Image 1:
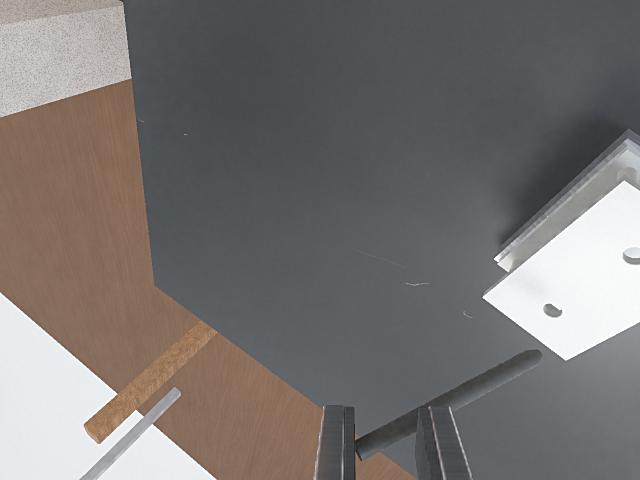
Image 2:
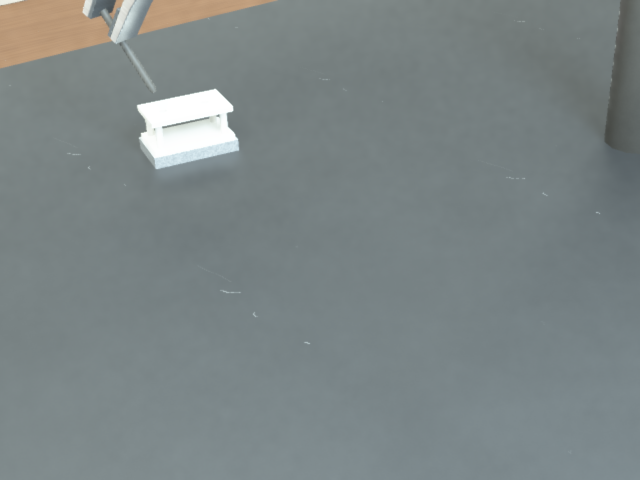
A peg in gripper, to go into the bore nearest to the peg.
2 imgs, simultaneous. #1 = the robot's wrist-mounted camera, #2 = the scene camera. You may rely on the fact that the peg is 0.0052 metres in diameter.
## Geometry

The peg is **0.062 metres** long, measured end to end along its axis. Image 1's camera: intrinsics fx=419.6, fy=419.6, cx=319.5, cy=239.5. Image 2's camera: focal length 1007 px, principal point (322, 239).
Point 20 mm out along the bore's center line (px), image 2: (159, 83)
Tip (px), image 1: (538, 353)
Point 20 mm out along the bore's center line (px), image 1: (541, 354)
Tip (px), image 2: (154, 92)
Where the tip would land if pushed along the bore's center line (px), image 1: (546, 321)
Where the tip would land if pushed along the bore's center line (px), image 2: (157, 113)
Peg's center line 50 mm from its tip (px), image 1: (395, 430)
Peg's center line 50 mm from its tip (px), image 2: (112, 26)
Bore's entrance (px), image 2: (162, 110)
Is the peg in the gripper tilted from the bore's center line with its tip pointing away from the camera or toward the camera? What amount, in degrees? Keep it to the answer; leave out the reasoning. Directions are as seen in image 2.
Toward, 23°
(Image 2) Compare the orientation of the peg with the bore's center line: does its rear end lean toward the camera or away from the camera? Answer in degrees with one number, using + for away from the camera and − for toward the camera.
23
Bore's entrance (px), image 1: (552, 310)
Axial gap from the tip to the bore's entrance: 15.1 mm
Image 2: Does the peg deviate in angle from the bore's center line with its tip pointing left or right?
Right
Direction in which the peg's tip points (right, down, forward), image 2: [0.52, 0.83, 0.19]
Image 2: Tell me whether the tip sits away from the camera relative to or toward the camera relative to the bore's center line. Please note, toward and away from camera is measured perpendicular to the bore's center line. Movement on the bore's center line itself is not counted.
Toward
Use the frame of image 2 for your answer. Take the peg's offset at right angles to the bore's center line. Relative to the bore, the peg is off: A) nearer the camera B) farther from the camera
A
